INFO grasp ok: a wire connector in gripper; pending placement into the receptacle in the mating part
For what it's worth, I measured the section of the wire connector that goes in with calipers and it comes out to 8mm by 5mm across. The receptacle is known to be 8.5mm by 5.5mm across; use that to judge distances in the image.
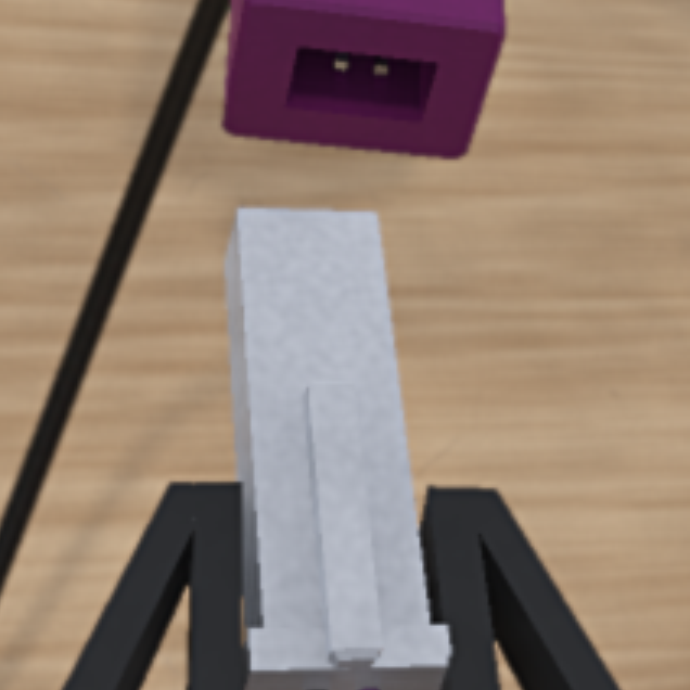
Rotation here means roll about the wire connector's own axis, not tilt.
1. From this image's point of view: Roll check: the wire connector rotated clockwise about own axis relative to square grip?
Yes
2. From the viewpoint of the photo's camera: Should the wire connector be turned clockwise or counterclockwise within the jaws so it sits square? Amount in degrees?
Counterclockwise, 4°
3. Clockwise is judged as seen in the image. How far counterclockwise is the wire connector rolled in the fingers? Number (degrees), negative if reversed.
-4
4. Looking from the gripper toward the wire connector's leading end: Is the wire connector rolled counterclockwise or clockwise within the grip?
Clockwise
